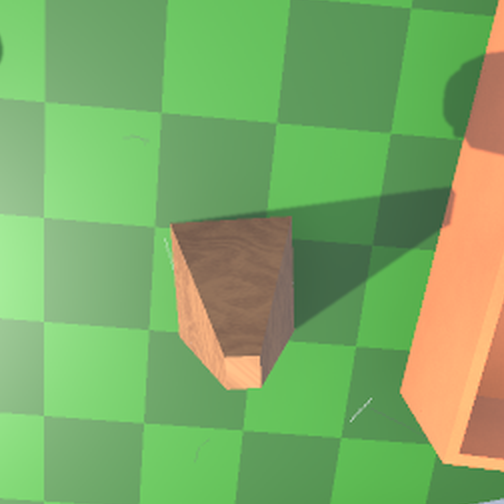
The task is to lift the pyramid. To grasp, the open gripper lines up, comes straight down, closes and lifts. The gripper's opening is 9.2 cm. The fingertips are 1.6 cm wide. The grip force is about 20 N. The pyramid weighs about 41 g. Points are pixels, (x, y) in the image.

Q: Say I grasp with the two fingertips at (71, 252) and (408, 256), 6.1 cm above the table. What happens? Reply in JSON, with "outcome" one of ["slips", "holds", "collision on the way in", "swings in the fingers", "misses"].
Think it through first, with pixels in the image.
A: Way in: clear.
Between the pads: nothing. They close 0.6 cm to the side of it.
Answer: {"outcome": "misses"}
